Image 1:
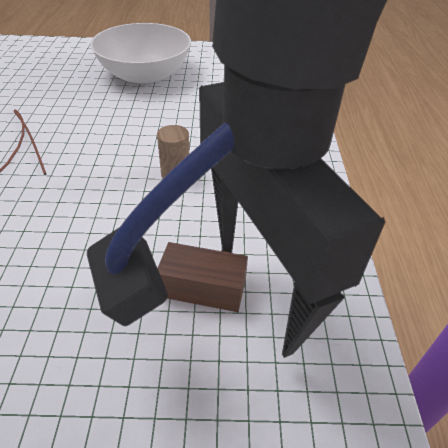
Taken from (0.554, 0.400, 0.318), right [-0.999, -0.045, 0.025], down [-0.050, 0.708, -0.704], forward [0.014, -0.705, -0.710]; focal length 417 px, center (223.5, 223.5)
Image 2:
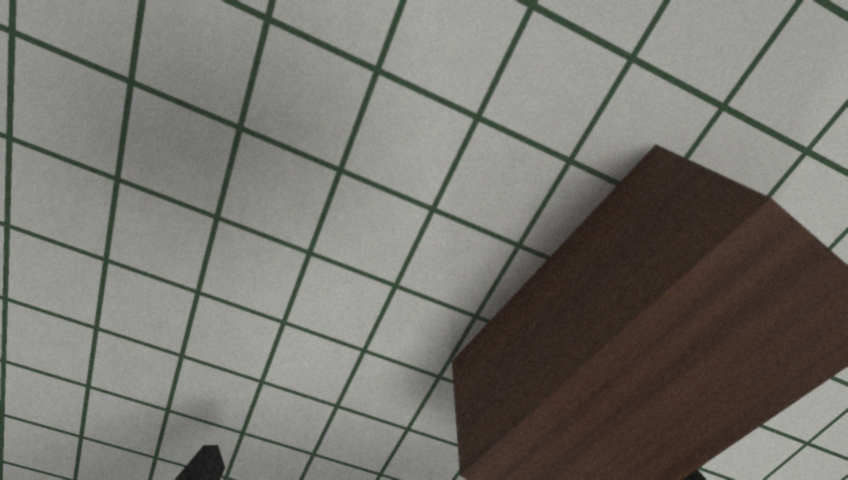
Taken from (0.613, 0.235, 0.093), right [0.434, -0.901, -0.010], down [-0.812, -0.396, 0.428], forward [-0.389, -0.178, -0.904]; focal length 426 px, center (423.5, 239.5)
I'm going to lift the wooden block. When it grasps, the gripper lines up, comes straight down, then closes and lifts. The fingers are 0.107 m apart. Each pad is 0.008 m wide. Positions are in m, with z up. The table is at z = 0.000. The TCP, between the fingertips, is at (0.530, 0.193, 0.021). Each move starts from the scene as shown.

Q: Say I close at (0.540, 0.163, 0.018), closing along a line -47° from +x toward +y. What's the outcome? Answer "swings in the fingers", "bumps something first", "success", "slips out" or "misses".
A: slips out

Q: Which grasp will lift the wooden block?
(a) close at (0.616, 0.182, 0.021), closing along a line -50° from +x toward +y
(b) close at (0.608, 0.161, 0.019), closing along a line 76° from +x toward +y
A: (b)

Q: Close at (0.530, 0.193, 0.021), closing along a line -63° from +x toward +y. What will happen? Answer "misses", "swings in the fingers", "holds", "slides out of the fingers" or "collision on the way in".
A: slides out of the fingers

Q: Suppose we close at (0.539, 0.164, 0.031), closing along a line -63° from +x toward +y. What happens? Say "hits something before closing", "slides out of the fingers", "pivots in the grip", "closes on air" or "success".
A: slides out of the fingers

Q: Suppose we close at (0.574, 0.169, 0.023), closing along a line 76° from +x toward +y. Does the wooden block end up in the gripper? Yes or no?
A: Yes
